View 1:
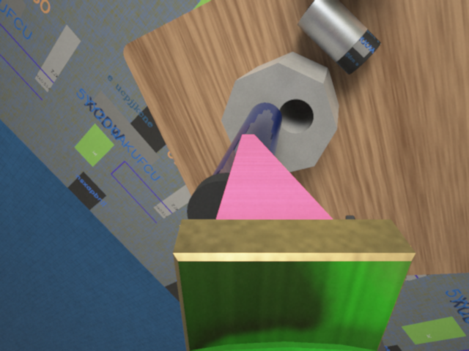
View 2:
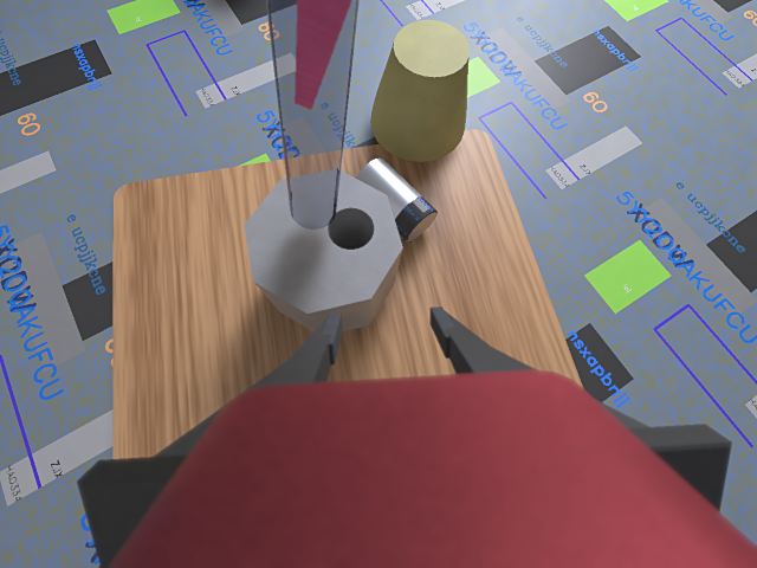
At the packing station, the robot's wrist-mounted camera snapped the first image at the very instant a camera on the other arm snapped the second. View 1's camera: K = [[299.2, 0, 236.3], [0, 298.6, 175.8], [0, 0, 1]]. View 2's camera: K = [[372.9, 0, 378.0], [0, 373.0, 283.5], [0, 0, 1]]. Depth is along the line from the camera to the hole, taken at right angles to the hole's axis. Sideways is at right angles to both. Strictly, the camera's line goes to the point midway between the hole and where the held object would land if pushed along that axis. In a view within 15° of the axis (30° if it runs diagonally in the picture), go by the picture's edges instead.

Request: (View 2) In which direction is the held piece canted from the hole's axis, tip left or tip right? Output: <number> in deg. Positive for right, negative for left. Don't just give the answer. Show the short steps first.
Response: Tip at x=313, y=209
50 mm back along its center line: x=313, y=150
If it were straight, that would be at x=298, y=151
The difference has a component of 14.9 px right
At about 2.32 px/mm, that's 14.9 / 2.32 = 6.4 mm
Its tail end leans asin(6.4 / 50) = 7° that way, so its tip points left
=> -7

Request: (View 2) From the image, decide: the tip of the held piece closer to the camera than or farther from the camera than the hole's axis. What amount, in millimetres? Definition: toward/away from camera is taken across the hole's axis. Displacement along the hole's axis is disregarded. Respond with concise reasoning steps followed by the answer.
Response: View 2: tip at x=313, y=209, hole at x=351, y=228
View 1: tip at x=265, y=119, hole at x=295, y=116
Let g be the gap along the axis, d the offset away from view 2's camera, and s the offset to the right in view 2
s ≈ -19.6 mm
In view 2 it looks 11.6 mm out along the axis: 0.45 g + 0.89 d + 0.09 s = 11.6
In view 1 it looks 10.6 mm out along the axis: 0.32 g - 0.73 d - 0.6 s = 10.6
Solving: g = 14.2 mm, d = 7.8 mm
=> farther, 7.8 mm
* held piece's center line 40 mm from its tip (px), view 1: x=258, y=135
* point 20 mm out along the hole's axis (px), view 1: x=291, y=124
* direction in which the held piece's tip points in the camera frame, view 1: [0.19, -0.44, 0.88]
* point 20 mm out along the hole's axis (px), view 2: x=349, y=211
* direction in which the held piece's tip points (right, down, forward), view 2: [-0.16, 0.33, 0.93]
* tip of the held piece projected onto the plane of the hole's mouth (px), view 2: x=316, y=221
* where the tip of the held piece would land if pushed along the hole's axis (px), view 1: x=269, y=113

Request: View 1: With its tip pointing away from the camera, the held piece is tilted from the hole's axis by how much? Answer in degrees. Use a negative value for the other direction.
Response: 5
